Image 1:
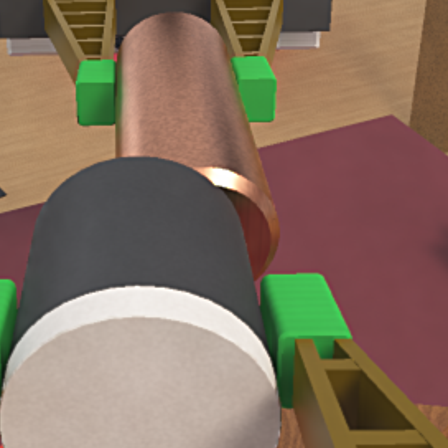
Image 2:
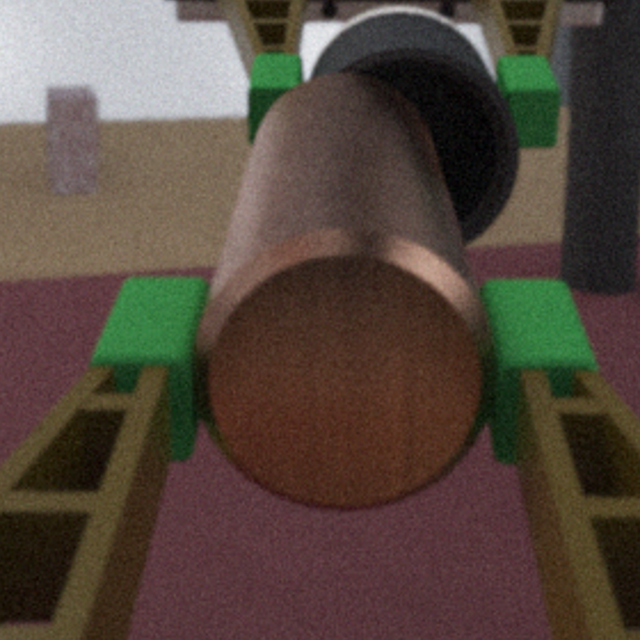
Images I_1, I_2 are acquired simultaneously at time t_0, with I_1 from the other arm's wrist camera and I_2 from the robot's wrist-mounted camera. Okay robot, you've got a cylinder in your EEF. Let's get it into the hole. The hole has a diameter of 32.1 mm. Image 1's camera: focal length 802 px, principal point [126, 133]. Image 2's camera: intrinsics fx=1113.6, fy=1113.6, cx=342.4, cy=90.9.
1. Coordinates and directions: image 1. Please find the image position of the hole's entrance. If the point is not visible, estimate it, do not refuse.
[138, 249]

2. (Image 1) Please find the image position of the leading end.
[198, 244]

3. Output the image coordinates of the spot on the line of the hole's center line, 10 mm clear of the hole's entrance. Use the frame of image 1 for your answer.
[137, 220]

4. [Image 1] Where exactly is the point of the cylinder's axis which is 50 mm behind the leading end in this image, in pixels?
[180, 121]

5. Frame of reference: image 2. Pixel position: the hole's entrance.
[407, 157]

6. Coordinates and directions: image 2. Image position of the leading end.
[343, 158]

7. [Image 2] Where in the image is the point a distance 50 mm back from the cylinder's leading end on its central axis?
[344, 259]

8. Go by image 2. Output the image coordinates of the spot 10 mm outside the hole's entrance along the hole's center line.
[410, 175]

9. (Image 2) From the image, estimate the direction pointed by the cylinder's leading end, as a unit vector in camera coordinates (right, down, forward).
[0.00, -0.21, 0.98]

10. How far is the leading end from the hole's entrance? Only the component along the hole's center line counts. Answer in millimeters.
1 mm

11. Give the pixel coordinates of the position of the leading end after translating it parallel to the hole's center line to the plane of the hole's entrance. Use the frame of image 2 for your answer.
[343, 156]

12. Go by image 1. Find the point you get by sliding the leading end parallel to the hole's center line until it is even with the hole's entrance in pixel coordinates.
[198, 247]

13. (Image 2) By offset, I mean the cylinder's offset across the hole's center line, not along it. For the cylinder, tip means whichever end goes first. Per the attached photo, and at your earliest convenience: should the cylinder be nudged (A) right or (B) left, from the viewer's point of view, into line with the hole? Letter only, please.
A

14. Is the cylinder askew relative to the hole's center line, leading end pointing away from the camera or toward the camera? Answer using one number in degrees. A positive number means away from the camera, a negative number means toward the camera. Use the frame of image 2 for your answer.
2

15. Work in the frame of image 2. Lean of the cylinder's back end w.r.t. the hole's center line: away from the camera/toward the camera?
toward

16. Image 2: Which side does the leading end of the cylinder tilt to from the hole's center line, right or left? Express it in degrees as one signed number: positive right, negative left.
-1

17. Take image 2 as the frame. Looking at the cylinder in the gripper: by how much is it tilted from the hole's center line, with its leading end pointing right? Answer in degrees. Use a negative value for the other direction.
-1

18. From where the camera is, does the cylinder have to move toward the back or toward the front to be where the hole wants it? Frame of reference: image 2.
back

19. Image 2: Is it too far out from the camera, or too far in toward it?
Too far in toward the camera, 1 mm.

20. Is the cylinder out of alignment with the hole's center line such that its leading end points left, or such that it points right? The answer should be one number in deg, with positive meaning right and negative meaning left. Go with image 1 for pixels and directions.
1

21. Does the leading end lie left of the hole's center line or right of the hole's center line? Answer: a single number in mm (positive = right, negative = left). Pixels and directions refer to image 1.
11

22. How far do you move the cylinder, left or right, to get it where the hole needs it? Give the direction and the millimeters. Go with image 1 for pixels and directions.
11 mm left
